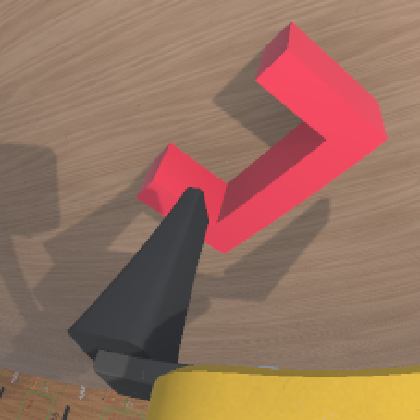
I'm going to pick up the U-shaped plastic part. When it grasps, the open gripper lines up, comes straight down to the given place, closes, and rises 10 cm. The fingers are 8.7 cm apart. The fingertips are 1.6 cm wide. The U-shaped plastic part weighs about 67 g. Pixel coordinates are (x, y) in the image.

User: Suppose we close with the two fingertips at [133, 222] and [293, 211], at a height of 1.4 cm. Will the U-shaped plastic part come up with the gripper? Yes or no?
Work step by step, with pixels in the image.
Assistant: Way in: clear.
The fingers overlap it by 1.3 cm from their tips.
They meet a corner or a slope.
That's too steep for friction to hold.
Answer: No
